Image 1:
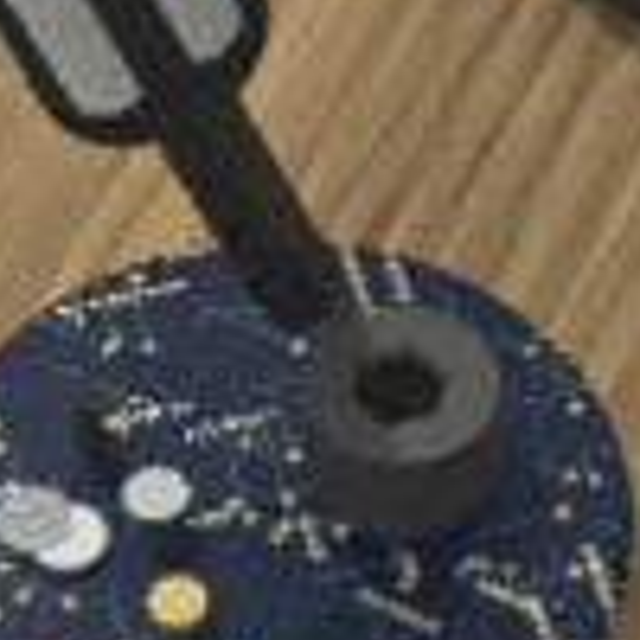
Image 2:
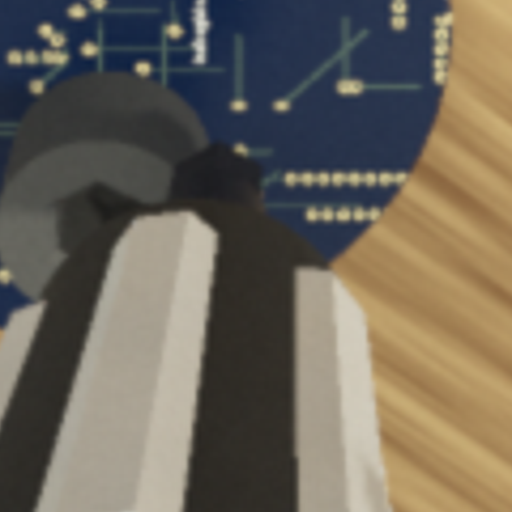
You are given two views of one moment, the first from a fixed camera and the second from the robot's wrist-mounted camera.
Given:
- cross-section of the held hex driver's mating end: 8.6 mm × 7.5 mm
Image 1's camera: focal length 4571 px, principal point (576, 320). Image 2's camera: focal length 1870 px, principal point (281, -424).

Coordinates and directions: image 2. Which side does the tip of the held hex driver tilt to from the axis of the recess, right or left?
Right
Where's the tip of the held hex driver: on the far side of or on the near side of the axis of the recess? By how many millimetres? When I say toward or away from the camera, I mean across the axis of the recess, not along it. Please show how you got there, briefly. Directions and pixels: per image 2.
Image 2: tip at (218, 189), recess at (100, 233)
Image 1: tip at (304, 296), recess at (399, 383)
Let g be the gap along the axis, d the offset away from image 2's camera, and s the offset to the right in image 2
s ≈ 9.8 mm
In image 2 it looks -4.8 mm out along the axis: 0.58 g + 0.81 d - 0.04 s = -4.8
In image 1 it looks -8.9 mm across the axis (right is positive): 0.99 d - 0.17 s = -8.9
Solving: g = 2.6 mm, d = -7.3 mm
Answer: Near side, 7.3 mm
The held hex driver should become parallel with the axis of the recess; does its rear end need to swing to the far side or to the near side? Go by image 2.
Far side
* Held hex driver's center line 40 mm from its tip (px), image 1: (154, 49)
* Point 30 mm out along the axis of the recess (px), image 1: (399, 170)
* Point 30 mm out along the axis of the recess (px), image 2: (61, 487)
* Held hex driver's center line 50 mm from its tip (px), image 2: (186, 431)
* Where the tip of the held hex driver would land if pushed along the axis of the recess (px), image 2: (219, 171)
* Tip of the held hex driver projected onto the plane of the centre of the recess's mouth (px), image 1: (304, 314)
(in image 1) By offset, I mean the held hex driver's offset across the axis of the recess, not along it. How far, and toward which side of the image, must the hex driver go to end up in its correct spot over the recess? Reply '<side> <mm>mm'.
right 8.7mm
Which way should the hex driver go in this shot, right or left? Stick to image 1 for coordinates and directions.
It should go right.
